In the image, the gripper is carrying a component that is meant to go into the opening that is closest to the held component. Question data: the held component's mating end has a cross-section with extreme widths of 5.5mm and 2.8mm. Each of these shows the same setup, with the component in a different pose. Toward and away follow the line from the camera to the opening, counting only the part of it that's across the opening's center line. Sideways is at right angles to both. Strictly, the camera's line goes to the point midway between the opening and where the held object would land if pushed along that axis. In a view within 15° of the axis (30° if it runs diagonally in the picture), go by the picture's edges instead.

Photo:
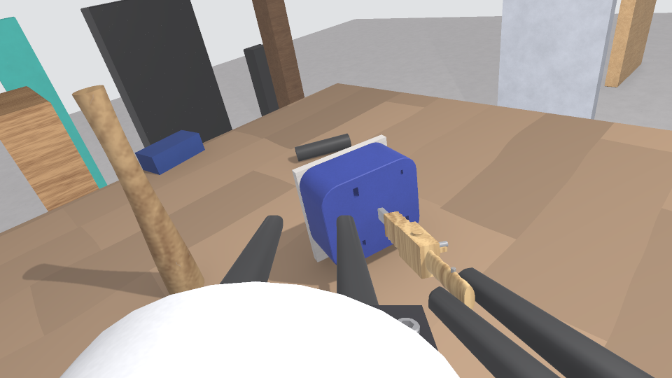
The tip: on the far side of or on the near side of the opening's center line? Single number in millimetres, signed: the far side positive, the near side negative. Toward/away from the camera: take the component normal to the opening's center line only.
+3.8
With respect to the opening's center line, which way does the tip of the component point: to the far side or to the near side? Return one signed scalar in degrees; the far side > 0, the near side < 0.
+21
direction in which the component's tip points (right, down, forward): [-0.19, -0.23, 0.95]

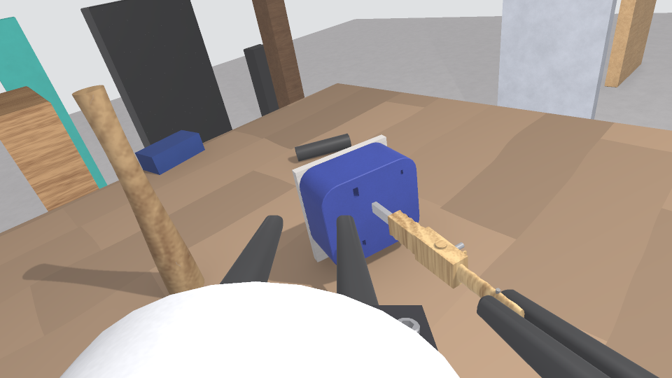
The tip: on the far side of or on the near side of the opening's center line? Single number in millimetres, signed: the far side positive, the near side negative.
0.0
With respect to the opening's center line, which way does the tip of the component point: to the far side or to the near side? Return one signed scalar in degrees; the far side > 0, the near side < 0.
0
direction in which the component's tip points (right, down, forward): [-0.48, -0.39, 0.79]

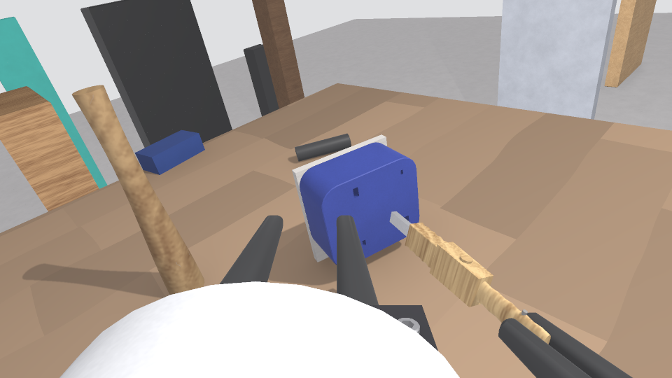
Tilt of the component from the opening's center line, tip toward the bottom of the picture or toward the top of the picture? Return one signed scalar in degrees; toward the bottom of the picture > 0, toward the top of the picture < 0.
-2
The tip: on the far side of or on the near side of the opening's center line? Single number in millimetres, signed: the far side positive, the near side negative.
+4.0
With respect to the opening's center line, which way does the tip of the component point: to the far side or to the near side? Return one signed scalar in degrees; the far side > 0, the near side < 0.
+2
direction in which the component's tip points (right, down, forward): [-0.43, -0.41, 0.81]

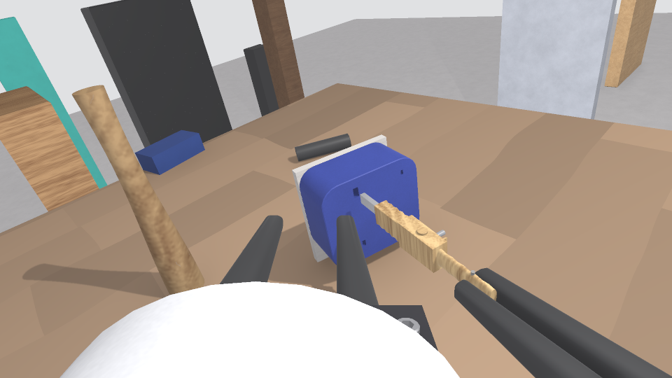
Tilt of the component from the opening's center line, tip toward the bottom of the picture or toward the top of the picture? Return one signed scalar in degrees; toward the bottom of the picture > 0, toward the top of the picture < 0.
0
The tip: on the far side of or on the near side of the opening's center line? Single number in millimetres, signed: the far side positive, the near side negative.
0.0
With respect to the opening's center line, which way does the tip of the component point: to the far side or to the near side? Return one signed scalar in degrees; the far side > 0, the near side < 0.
0
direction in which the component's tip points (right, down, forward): [-0.48, -0.39, 0.79]

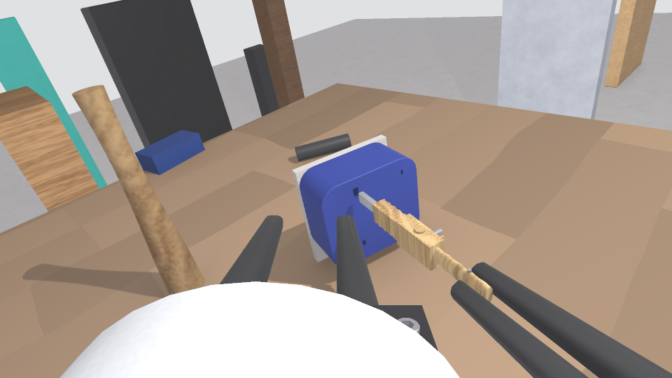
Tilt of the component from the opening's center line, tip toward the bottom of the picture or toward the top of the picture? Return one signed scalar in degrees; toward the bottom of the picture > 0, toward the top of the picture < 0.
0
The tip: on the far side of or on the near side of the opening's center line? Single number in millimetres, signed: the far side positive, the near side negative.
-0.1
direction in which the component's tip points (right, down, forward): [-0.47, -0.39, 0.79]

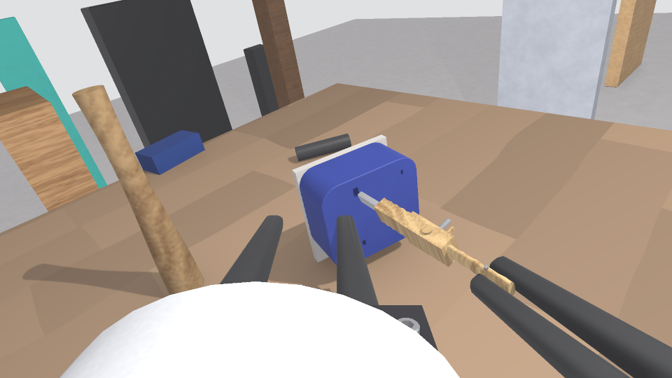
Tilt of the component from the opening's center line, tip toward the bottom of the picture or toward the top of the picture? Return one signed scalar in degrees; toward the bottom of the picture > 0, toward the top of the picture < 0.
+4
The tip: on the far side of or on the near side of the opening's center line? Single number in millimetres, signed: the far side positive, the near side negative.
-4.1
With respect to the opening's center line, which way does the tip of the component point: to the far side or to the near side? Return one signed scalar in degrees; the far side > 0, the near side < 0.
-3
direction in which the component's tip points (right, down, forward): [-0.55, -0.36, 0.75]

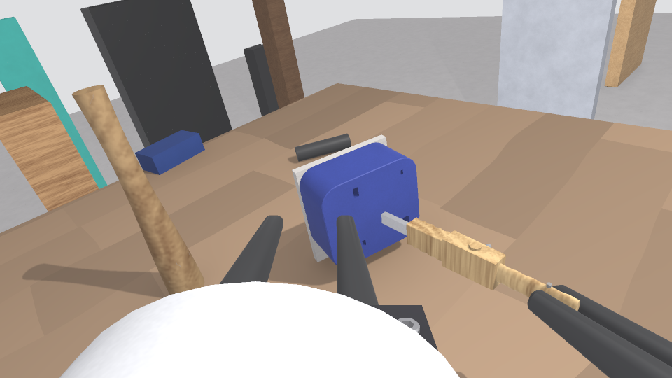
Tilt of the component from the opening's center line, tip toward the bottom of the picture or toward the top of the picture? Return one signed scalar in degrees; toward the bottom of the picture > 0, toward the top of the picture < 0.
+10
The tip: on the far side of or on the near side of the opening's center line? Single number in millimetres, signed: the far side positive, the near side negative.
-0.2
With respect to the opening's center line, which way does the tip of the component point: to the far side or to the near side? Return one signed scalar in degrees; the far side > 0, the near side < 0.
-7
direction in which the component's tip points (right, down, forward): [-0.65, -0.30, 0.70]

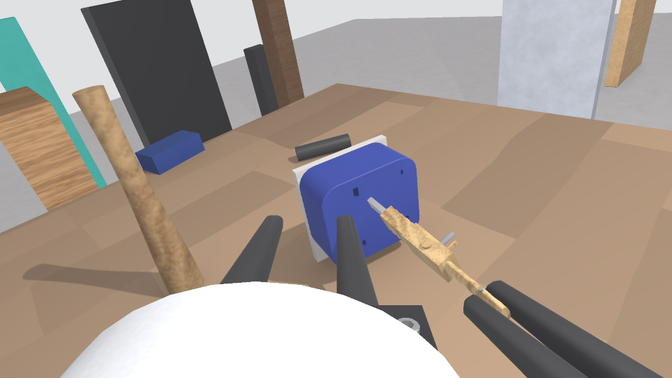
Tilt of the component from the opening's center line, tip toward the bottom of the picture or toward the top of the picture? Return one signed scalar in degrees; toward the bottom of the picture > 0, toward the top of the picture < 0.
-2
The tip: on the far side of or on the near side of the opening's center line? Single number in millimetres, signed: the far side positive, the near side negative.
-1.0
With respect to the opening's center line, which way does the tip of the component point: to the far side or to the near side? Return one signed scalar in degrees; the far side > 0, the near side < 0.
+1
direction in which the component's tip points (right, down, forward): [-0.44, -0.40, 0.80]
